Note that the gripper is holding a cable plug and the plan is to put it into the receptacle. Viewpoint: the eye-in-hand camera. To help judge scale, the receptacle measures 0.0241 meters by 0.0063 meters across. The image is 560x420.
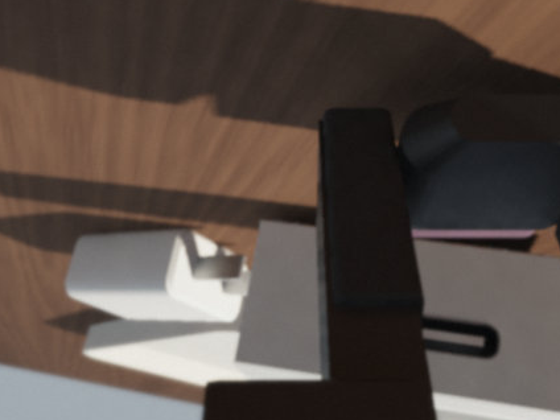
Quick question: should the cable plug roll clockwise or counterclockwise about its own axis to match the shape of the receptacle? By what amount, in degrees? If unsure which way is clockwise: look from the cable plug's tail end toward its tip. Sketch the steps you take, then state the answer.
Across its tip, its midline runs from (389,220) to (534,220)
Matched to the receptacle, that would run from (389,209) to (534,232)
So it's rolled about 9° counterclockwise
Answer: Clockwise, 9°
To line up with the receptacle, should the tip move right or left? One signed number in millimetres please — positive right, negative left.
-2.6
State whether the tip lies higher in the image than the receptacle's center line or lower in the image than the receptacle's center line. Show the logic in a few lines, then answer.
Tip at (461,220), receptacle at (436,334)
Gap along the axis ≈ 38.0 mm
Pushed straight in, it lands at (444,283)
Its miss has a component of 50.9 px up in the image
Scale that way ≈ 4.97 px/mm
Offset = 50.9 / 4.97 = 10.2 mm
Answer: Higher
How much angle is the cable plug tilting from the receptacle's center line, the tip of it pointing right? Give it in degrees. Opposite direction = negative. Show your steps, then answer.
Tip at (461,220)
30 mm back along its center line: (506,142)
If it were straight, that would be at (483,141)
The difference has a component of 22.8 px right
At about 7.99 px/mm, that's 22.8 / 7.99 = 2.9 mm
Its tail end leans asin(2.9 / 30) = 6° that way, so its tip points left
Answer: -6
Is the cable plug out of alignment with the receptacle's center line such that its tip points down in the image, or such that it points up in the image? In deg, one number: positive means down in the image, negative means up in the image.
-1
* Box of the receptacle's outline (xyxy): [375, 312, 498, 357]
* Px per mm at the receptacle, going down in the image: 5.1
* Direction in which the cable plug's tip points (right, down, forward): [0.00, 0.44, 0.90]
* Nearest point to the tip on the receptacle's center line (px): (451,283)
